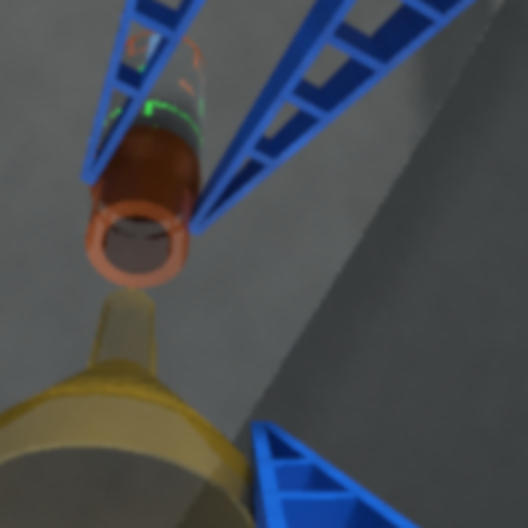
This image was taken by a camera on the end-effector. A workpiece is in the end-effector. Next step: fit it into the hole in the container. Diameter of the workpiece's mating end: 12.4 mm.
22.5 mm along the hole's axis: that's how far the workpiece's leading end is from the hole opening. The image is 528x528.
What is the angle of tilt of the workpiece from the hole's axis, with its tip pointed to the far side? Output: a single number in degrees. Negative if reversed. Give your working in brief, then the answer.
Tip at (128, 309)
50 mm back along its center line: (106, 504)
If it were straight, that would be at (106, 504)
The difference has a component of 0.0 px to the far side
At about 4.39 px/mm, that's 0.0 / 4.39 = 0.0 mm
Its tail end leans asin(0.0 / 50) = 0° that way
Answer: 0
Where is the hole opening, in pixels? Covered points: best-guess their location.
(136, 245)
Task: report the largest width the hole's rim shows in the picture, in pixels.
71 px
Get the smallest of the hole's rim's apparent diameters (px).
59 px
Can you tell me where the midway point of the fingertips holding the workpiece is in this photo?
(112, 437)
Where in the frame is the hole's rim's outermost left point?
(101, 241)
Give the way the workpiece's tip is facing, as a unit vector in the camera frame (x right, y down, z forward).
[0.01, -0.56, 0.83]
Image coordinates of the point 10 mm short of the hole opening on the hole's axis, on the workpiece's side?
(133, 272)
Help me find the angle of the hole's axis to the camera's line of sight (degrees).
33°
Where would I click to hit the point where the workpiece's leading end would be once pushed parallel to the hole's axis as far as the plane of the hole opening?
(136, 245)
